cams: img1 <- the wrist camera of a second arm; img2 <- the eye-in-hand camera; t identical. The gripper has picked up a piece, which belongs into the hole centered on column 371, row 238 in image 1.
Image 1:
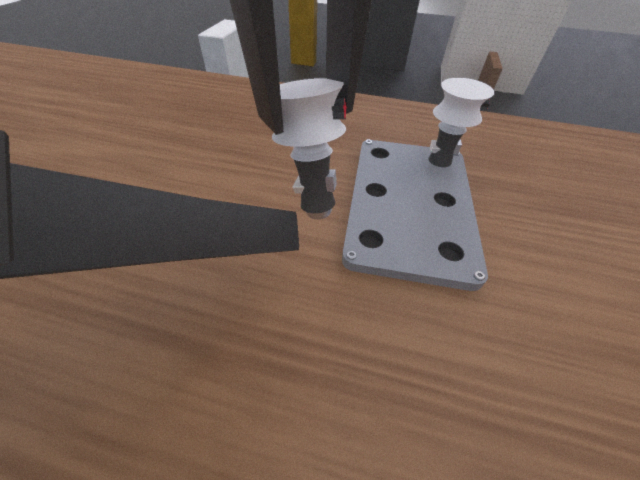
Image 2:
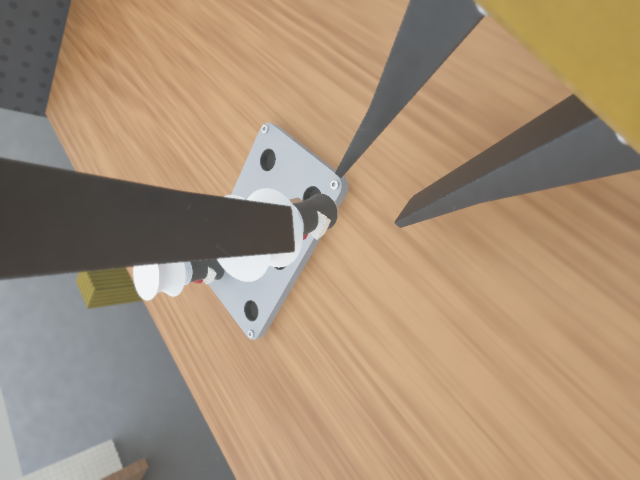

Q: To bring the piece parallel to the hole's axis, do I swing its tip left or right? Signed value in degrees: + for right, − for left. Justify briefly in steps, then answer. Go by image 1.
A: Tip at x=319, y=213
50 mm back along its center line: x=307, y=120
If it were straight, that would be at x=322, y=128
The difference has a component of 17.9 px left
At about 2.26 px/mm, that's 17.9 / 2.26 = 7.9 mm
Its rear end leans asin(7.9 / 50) = 9° that way, so its tip points right
So: -9

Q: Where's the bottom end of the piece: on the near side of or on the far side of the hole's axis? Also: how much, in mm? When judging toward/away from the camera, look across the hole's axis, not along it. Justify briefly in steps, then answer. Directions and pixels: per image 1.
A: Image 1: tip at x=319, y=213, hole at x=371, y=238
Image 2: tip at x=328, y=209, hole at x=312, y=198
Let g be the gap along the axis, d the offset away from image 1's camera, and s the offset to the right in image 1
s ≈ -32.0 mm
In image 1 it looks 7.5 mm out along the axis: 0.68 g + 0.73 d + 0.09 s = 7.5
In image 2 it looks 4.9 mm across the axis (down is positive): 0.9 d - 0.44 s = 4.9
Solving: g = 26.2 mm, d = -10.2 mm
So: 10.2 mm to the near side

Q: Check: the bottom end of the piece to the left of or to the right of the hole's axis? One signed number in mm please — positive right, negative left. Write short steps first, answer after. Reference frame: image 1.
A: Tip at x=319, y=213, hole at x=371, y=238
Gap along the axis ≈ 26.2 mm
Pushed straight in, it lands at x=318, y=244
Its miss has a component of 51.8 px left
Scale that way ≈ 1.62 px/mm
Offset = 51.8 / 1.62 = 32.0 mm
So: -32.0

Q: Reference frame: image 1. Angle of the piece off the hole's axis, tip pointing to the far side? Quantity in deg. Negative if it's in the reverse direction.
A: -10

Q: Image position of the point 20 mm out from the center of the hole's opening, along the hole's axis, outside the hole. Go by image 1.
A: x=376, y=215

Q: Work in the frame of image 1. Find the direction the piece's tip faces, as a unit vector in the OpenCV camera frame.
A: [0.11, 0.78, 0.61]

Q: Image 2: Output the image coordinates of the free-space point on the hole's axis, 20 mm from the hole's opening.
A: x=290, y=195

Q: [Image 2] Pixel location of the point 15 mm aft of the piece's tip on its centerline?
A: x=311, y=215

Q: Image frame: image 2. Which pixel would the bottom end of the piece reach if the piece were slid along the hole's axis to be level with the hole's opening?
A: x=355, y=212

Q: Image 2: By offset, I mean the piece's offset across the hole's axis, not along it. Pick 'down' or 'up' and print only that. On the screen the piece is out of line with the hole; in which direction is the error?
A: down

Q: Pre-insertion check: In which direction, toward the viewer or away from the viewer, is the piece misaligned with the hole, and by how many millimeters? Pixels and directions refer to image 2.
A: Toward the viewer, 33.2 mm
